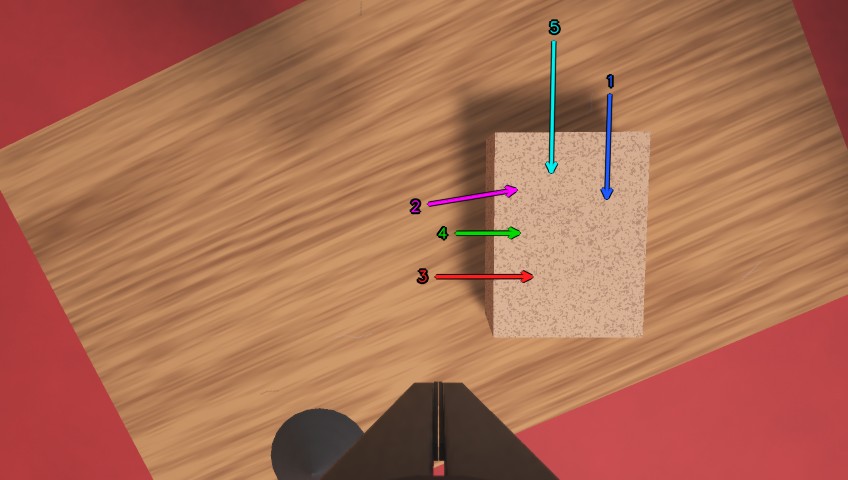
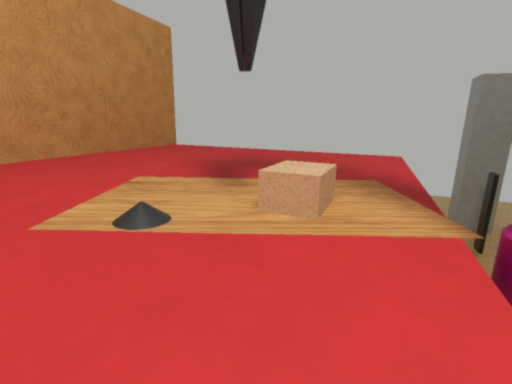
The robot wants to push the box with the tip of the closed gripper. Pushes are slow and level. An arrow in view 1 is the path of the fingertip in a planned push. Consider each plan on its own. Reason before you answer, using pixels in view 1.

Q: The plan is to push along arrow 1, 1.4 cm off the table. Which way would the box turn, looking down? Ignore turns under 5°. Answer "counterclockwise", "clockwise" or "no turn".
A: Center of mass: [559, 231]
Path: [609, 95] to [606, 197]
Looking along the push, its line passes 2.6 cm left of the center of mass.
Pushing on the left turns it clockwise.
Answer: clockwise

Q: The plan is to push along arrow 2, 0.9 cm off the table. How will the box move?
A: Center of mass: [559, 231]
Path: [429, 204] to [515, 190]
Looking along the push, its line passes 2.4 cm left of the center of mass.
Pushing on the left turns it clockwise.
Answer: It slides, and turns clockwise by about 15° (seen from above).
